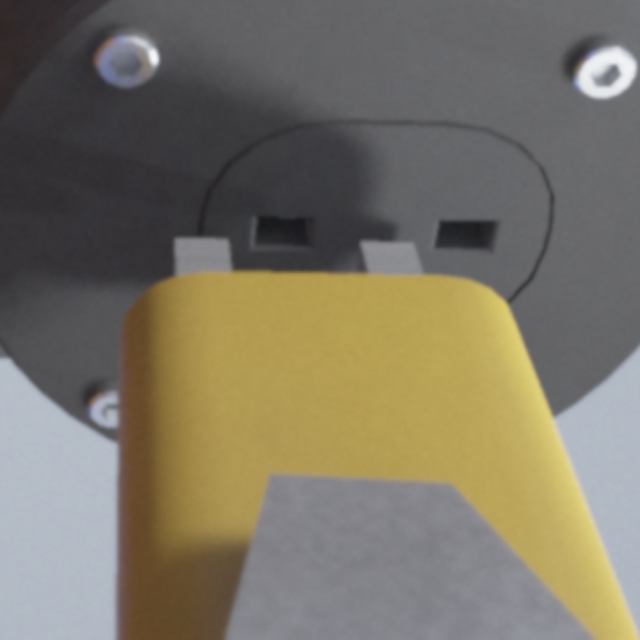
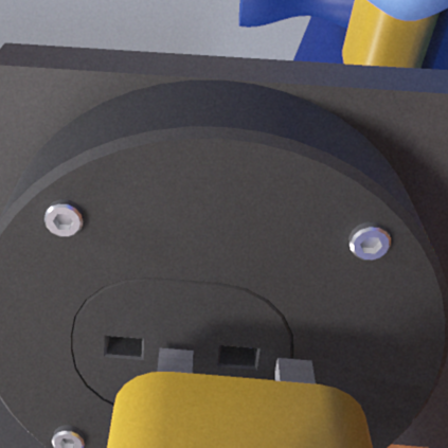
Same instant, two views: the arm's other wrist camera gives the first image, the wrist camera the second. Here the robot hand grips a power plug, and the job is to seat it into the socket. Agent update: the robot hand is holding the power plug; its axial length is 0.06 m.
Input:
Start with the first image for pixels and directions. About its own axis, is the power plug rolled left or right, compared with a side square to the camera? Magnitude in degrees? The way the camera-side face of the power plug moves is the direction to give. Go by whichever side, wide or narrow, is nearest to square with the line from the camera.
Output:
13° right
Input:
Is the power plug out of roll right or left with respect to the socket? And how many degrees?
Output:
0°
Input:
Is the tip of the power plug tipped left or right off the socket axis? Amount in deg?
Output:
0°
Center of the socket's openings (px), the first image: (374, 235)
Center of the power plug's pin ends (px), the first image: (292, 250)
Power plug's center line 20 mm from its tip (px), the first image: (316, 384)
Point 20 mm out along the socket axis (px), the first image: (410, 368)
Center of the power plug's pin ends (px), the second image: (234, 360)
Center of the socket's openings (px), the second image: (180, 352)
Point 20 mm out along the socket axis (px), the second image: (175, 434)
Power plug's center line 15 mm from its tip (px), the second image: (235, 422)
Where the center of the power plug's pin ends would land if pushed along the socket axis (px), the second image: (234, 353)
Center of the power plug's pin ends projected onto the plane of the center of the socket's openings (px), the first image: (290, 239)
